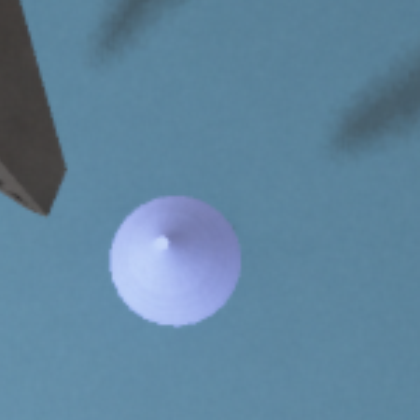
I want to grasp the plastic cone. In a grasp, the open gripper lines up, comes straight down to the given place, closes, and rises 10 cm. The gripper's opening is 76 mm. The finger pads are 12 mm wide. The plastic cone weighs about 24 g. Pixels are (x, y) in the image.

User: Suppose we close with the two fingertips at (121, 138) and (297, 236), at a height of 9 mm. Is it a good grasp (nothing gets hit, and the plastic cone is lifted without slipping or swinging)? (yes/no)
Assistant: no
